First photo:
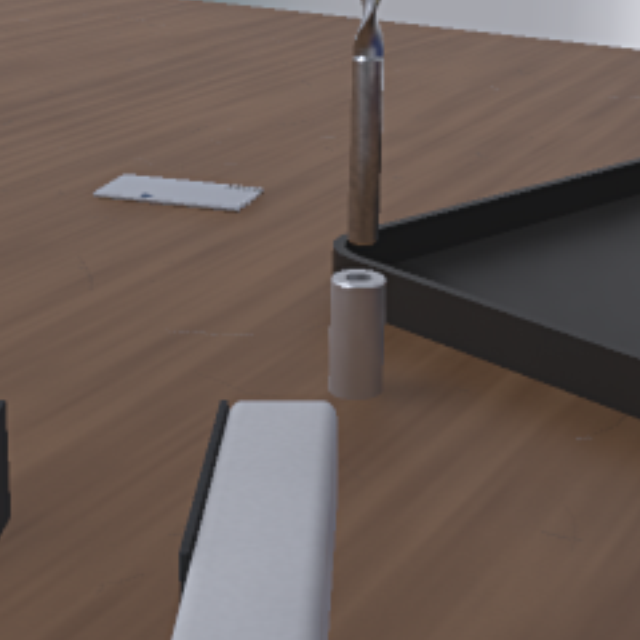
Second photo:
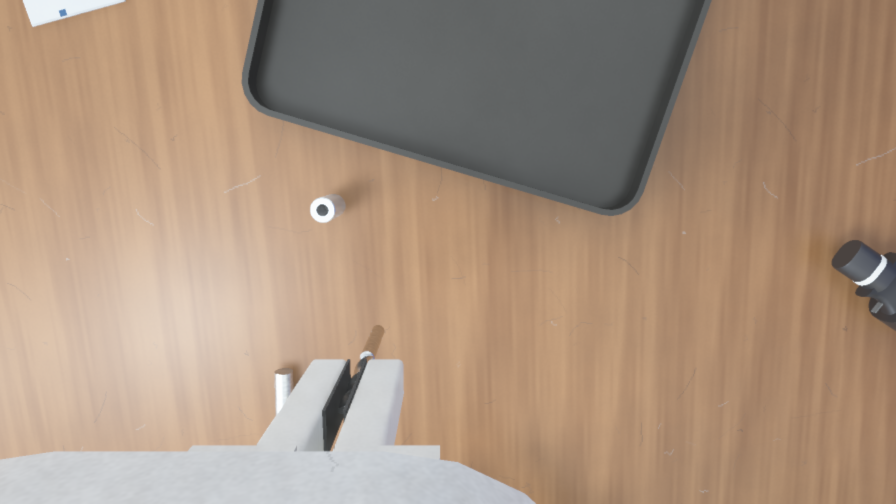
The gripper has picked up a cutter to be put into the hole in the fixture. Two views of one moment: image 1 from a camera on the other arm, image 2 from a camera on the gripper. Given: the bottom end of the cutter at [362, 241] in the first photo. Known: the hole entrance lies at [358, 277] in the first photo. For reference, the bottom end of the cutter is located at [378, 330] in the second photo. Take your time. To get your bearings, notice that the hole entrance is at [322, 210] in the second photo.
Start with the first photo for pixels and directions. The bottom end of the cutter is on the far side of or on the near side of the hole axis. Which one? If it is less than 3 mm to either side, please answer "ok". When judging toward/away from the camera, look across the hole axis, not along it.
near side
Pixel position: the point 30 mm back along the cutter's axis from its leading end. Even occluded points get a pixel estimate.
[368, 42]
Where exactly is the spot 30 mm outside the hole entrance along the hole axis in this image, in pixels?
[363, 115]
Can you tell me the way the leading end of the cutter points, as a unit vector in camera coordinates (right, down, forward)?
[-0.03, 0.98, 0.20]
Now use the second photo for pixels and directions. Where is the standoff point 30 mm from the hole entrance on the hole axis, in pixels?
[301, 218]
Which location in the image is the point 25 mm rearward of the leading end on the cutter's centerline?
[368, 355]
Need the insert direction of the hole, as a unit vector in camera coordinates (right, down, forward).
[0.00, -0.17, 0.98]
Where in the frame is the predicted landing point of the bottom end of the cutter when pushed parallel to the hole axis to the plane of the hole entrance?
[385, 313]
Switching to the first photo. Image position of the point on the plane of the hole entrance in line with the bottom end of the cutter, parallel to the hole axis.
[358, 379]
